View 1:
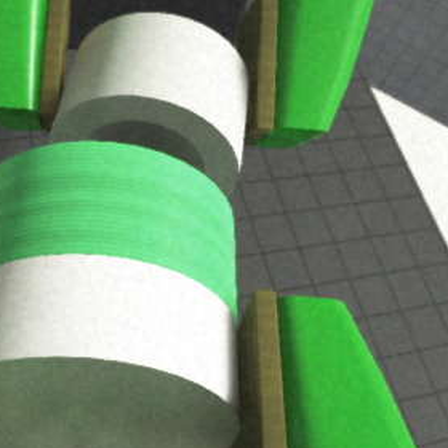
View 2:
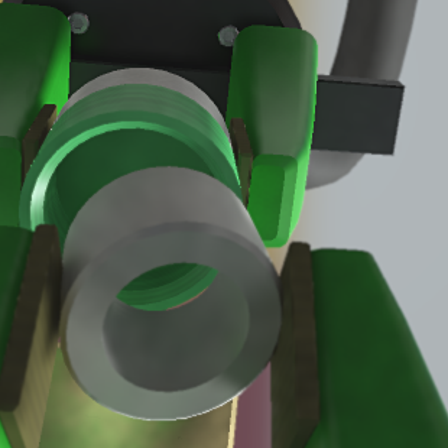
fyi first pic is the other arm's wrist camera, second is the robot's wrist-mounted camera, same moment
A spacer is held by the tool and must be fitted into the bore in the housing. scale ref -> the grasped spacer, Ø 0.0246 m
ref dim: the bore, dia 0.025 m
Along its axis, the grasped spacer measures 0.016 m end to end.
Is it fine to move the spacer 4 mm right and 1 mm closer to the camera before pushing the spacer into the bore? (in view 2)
No. That move goes the wrong way. Swing the spacer's back end 7° left, pivoting on its leading end. Shift the spacer 4 mm left and 1 mm closer to the camera. Then push it straight in.
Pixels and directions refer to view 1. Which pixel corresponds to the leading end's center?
(142, 163)
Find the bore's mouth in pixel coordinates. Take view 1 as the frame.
(102, 225)
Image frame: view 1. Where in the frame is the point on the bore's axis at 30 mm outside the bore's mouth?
(119, 53)
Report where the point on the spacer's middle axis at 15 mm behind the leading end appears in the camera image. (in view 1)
(161, 81)
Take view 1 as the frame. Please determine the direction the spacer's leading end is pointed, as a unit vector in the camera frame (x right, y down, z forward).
[-0.15, 0.73, -0.67]
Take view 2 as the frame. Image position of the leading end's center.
(161, 256)
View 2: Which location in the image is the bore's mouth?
(132, 216)
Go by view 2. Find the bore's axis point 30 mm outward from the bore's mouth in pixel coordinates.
(115, 348)
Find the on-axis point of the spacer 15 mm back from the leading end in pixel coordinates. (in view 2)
(176, 324)
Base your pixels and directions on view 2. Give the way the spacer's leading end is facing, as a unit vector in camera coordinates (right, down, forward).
[-0.21, -0.27, 0.94]
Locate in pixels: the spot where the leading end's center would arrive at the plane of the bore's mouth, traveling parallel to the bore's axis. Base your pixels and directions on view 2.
(163, 223)
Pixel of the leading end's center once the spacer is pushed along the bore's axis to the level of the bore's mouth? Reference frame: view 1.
(138, 225)
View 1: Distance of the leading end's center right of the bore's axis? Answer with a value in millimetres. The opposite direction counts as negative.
4
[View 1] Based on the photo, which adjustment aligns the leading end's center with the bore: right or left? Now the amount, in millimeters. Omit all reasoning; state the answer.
left, 4 mm
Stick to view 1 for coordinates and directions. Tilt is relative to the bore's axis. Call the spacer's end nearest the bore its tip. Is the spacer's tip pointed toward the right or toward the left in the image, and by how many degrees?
Toward the left, 7°
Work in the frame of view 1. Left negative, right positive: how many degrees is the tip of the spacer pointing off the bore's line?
-7°
